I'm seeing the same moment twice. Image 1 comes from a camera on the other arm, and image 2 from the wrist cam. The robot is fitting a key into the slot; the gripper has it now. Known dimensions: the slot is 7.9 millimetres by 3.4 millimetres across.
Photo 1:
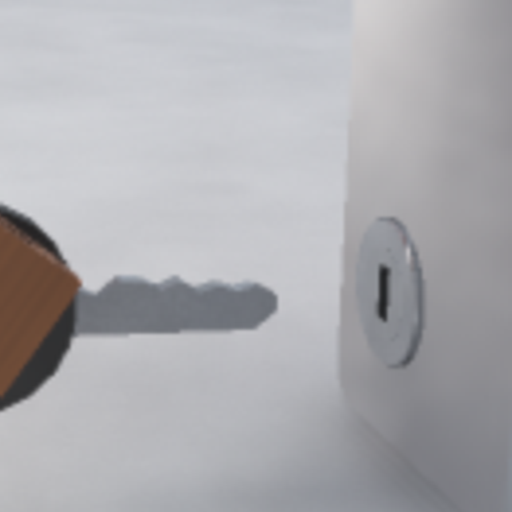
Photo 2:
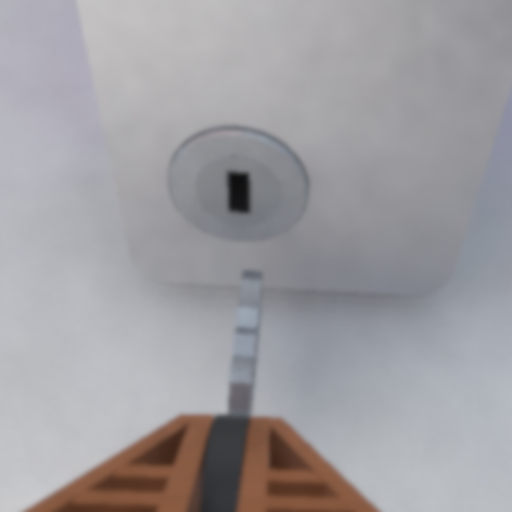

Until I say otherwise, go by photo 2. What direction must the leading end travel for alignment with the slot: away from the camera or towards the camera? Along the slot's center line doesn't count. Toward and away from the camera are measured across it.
away

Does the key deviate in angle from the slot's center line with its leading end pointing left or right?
right

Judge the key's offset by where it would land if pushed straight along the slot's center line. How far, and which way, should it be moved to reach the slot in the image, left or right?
2.7 mm left

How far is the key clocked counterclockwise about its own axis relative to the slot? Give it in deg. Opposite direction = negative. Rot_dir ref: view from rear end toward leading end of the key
0

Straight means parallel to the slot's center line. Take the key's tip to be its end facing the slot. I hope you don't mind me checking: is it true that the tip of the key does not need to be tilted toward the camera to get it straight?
No

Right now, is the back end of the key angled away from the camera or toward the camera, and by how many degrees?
Toward the camera, 2 degrees
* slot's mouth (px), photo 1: (383, 292)
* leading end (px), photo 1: (274, 300)
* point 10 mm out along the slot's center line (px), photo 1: (317, 298)
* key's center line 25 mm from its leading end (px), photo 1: (88, 305)
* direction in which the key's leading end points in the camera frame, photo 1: [0.93, -0.03, 0.37]
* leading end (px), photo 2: (253, 276)
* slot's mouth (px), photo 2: (238, 192)
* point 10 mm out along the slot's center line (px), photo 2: (235, 242)
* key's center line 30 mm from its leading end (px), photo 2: (234, 458)
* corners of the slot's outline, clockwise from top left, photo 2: (226, 170), (249, 172), (250, 213), (228, 212)
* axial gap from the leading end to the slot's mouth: 0.0172 m
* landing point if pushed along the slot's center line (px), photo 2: (257, 187)
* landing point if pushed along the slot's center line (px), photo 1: (392, 290)
